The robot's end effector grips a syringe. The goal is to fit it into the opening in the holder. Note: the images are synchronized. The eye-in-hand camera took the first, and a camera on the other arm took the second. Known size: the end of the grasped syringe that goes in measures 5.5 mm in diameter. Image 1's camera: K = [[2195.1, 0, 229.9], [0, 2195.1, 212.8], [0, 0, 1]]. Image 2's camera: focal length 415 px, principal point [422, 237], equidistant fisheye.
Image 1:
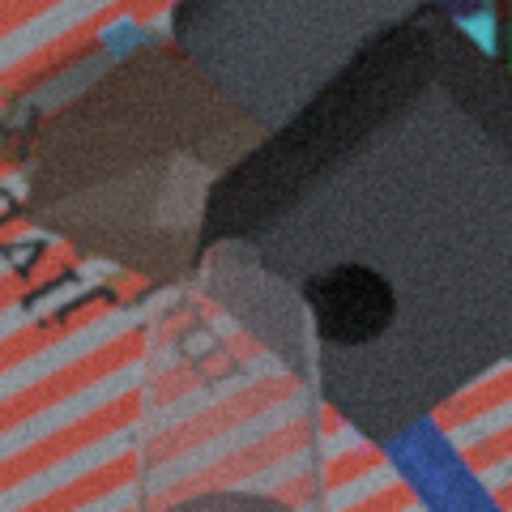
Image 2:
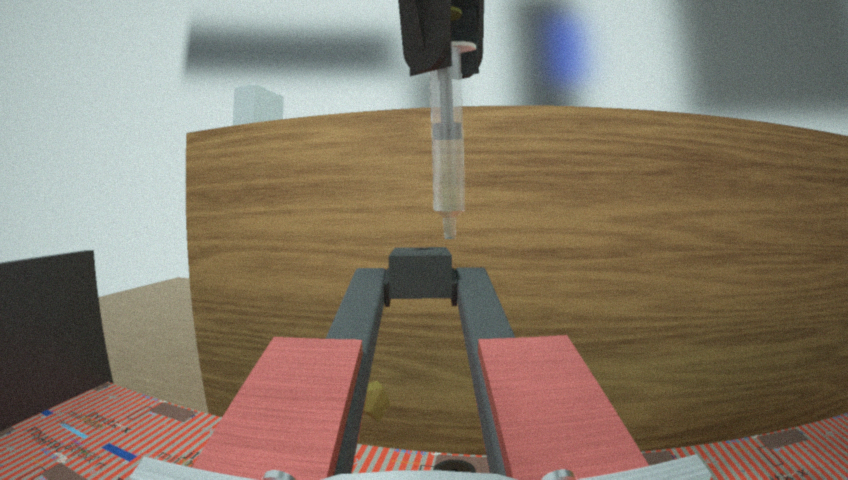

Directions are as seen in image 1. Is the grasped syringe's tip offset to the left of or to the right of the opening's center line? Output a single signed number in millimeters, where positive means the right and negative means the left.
-9
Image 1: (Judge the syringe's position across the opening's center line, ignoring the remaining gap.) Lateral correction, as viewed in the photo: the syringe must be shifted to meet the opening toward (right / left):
Right
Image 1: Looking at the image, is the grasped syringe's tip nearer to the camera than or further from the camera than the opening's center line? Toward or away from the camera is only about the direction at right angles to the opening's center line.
nearer
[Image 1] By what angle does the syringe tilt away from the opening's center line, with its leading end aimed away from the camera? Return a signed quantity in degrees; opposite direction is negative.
4
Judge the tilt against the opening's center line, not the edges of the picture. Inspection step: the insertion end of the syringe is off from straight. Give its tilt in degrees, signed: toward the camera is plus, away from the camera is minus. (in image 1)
-4°
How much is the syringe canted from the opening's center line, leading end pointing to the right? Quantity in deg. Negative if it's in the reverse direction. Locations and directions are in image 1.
-5
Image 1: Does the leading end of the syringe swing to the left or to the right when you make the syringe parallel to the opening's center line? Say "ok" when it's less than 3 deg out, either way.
right
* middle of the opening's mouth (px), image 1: [347, 304]
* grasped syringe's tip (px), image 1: [230, 263]
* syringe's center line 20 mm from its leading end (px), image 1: [230, 401]
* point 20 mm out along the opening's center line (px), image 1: [335, 453]
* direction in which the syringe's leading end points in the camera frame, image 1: [0.00, -0.45, 0.89]
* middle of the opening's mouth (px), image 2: [424, 248]
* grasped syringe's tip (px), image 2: [450, 238]
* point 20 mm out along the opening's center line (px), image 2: [423, 197]
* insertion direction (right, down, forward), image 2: [0.01, 1.00, 0.06]
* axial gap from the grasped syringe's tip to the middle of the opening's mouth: 4 mm
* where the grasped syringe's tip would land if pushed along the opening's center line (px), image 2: [450, 248]
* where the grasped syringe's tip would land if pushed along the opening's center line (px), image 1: [235, 237]
